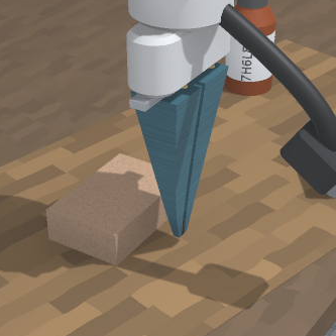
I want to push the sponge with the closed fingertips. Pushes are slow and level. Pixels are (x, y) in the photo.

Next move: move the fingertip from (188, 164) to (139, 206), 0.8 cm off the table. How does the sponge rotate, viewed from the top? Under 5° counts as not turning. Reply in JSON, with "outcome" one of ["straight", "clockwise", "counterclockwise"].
{"outcome": "clockwise"}
